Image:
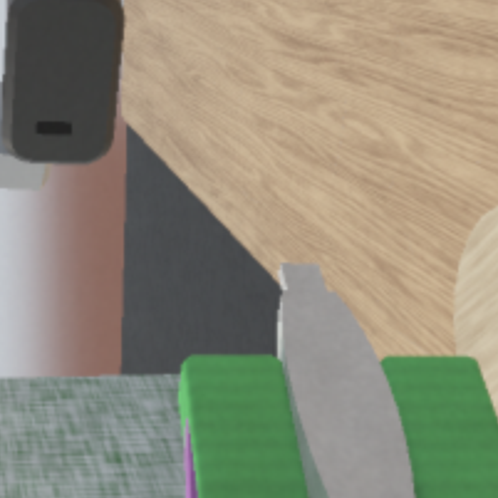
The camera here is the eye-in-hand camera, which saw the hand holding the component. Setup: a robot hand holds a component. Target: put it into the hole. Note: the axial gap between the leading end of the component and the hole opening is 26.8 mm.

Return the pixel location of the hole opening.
[54, 128]
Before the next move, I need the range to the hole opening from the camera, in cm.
14.2 cm
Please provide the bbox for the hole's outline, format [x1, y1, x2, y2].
[35, 120, 72, 135]
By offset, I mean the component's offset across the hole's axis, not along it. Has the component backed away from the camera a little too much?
Yes
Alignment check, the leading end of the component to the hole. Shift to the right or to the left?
Left
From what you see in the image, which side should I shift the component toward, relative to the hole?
The left
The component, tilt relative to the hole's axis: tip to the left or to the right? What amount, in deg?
1° right
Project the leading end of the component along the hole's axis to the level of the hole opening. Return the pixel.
[250, 127]
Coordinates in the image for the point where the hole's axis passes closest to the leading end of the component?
[61, 269]
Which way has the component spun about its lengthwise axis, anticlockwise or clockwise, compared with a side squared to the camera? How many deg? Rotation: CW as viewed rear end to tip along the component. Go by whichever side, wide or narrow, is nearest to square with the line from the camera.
20° clockwise
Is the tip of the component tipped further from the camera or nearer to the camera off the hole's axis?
Nearer
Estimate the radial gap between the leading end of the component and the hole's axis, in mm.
24
